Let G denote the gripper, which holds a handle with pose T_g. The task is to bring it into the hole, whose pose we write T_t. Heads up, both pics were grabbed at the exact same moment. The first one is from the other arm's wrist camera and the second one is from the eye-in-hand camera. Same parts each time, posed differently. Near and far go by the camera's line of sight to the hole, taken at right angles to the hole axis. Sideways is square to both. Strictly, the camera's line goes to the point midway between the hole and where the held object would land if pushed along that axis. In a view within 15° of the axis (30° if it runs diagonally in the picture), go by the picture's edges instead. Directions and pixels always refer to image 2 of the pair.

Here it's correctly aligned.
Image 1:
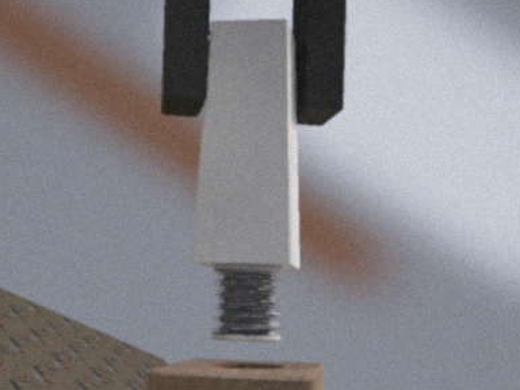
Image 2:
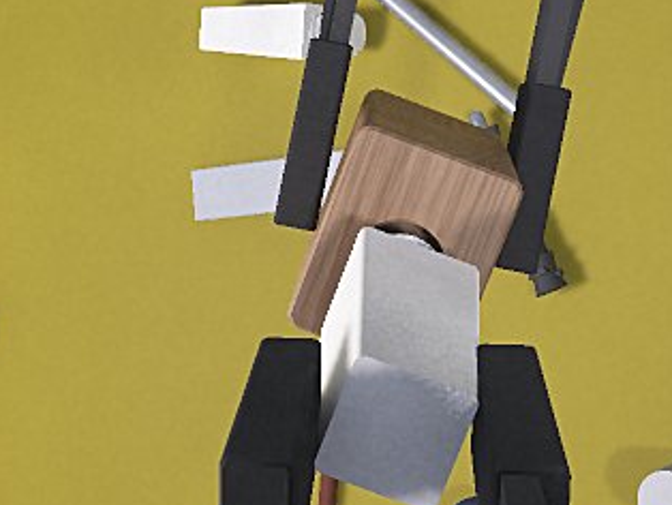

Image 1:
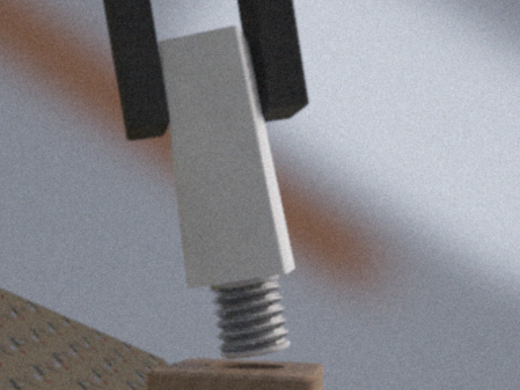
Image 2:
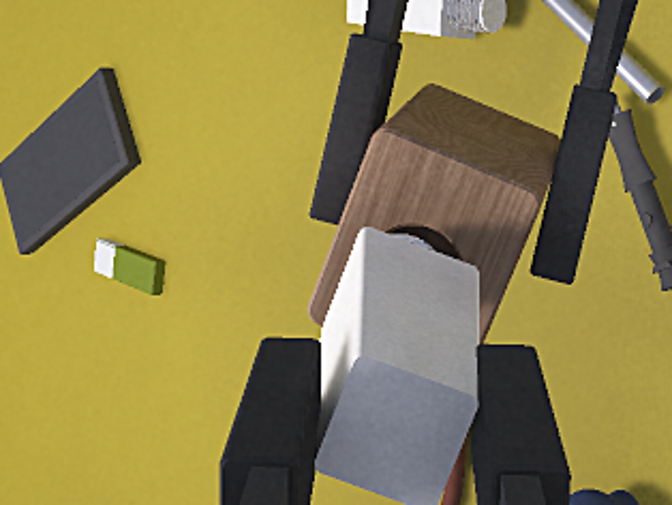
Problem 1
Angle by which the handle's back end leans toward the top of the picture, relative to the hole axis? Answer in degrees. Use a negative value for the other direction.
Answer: 2
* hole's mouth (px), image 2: (416, 269)

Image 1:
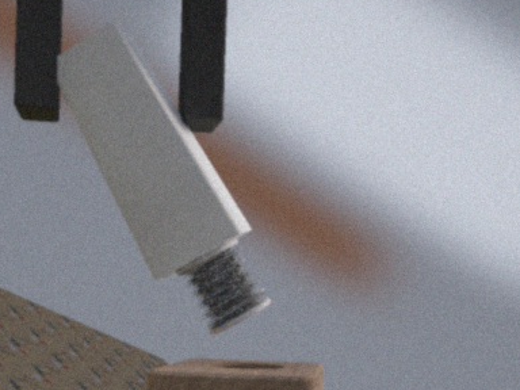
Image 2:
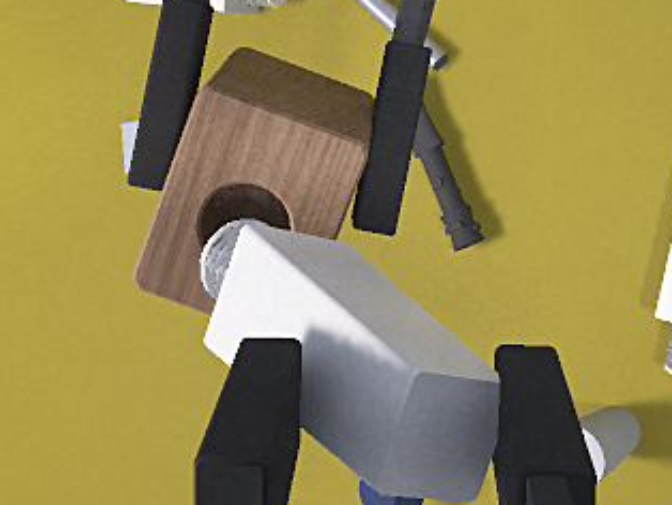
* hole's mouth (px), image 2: (245, 228)

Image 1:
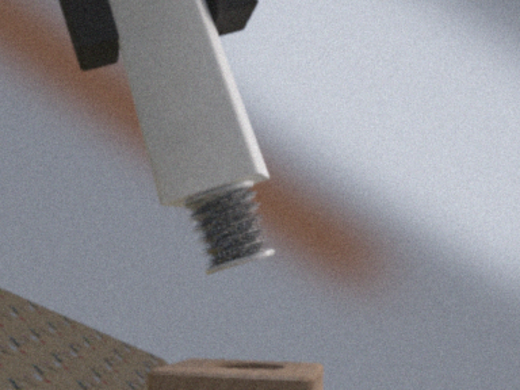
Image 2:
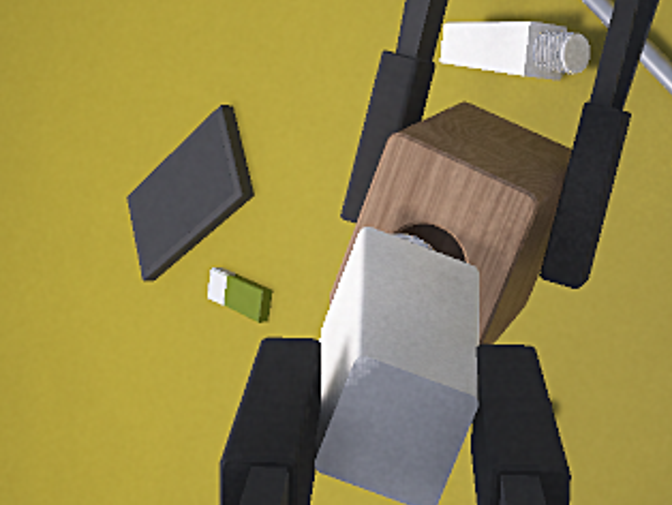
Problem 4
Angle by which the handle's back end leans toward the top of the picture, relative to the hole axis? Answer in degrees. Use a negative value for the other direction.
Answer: -1
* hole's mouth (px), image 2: (425, 265)

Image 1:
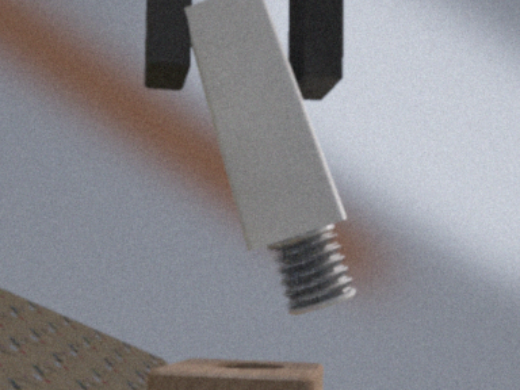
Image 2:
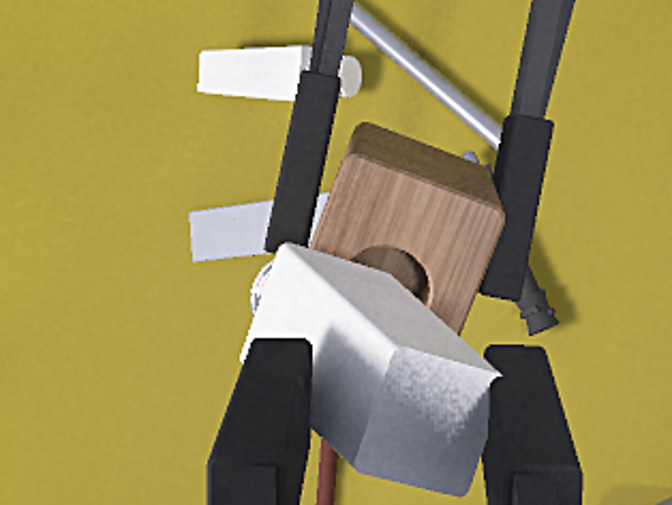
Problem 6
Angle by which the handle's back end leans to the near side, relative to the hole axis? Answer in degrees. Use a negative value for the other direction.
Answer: 6
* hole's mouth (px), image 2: (386, 290)
